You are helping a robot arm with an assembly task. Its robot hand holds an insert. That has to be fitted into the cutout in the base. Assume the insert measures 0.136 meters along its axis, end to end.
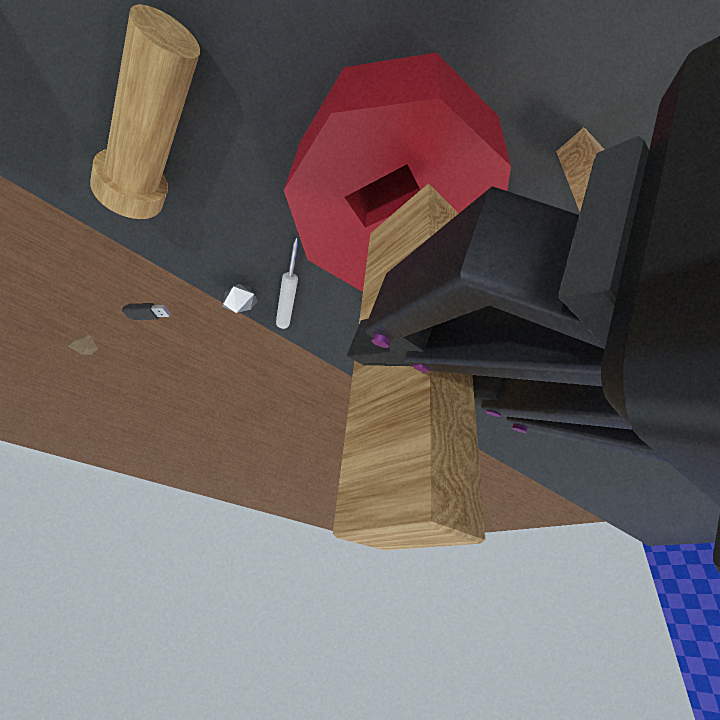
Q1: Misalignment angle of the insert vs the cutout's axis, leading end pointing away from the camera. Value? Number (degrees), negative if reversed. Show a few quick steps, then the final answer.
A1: If it were straight, the insert would be seen about 36° from end-on
It's seen about 36° from end-on
Its back end leans 36 - 36 = 0°
Answer: 0
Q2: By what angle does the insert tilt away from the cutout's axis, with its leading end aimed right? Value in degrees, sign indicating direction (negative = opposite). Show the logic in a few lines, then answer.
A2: Leading end at (413, 222)
50 mm back along its center line: (411, 302)
If it were straight, that would be at (412, 302)
The difference has a component of 1.3 px left
At about 2.58 px/mm, that's 1.3 / 2.58 = 0.5 mm
Its back end leans asin(0.5 / 50) = 1° that way, so its leading end points right
Answer: 1
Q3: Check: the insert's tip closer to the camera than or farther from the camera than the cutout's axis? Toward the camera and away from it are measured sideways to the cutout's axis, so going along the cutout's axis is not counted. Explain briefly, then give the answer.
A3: Leading end at (413, 222), cutout at (384, 198)
Gap along the axis ≈ 26.6 mm
Pushed straight in, it lands at (413, 190)
Its miss has a component of 8.7 px closer to the camera
Scale that way ≈ 1.81 px/mm
Offset = 8.7 / 1.81 = 4.8 mm
Answer: Closer
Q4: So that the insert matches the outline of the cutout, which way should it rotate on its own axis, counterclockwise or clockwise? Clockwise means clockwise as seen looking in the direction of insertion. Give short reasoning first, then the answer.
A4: Across its leading end, its midline runs from (387, 243) to (442, 199)
Matched to the cutout, that would run from (381, 236) to (448, 207)
So it's rolled about 17° counterclockwise
Answer: Clockwise
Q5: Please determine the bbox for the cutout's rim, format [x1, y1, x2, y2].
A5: [344, 163, 425, 227]
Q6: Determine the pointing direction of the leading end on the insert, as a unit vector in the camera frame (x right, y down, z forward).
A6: [0.09, -0.82, 0.56]
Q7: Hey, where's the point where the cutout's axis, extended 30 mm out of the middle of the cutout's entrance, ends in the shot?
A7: (381, 235)
